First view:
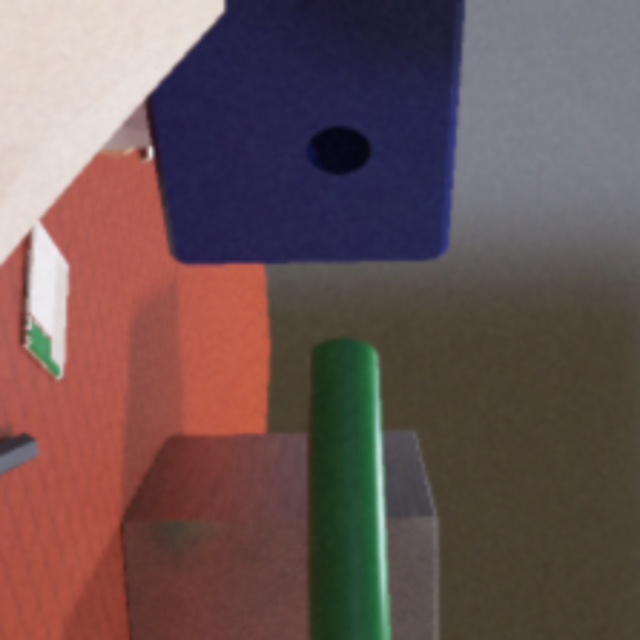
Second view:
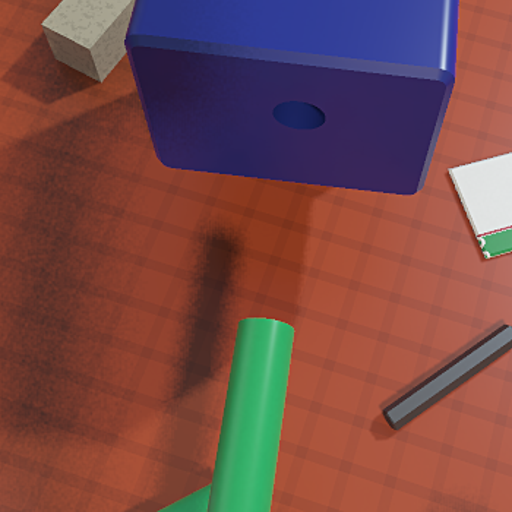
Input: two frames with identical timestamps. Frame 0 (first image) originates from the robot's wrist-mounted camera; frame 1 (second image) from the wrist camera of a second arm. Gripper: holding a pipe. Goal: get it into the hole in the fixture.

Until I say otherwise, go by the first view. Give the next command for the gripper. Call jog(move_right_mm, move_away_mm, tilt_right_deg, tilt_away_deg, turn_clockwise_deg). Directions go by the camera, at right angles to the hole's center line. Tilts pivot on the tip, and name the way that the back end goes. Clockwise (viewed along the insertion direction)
jog(0.1, 0.2, 0, 0, 0)
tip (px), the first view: x=342, y=360
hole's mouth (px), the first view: x=338, y=151
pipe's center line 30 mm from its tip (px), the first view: x=347, y=586
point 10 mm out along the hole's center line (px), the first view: x=339, y=201
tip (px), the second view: x=266, y=327
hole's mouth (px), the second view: x=299, y=115
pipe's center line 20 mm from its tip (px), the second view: x=245, y=468
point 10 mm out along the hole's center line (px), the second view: x=291, y=168
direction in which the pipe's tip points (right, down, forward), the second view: [0.11, -0.88, 0.47]
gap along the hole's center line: 36.7 mm
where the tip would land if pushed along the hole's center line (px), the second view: x=297, y=115
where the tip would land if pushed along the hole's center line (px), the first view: x=338, y=149
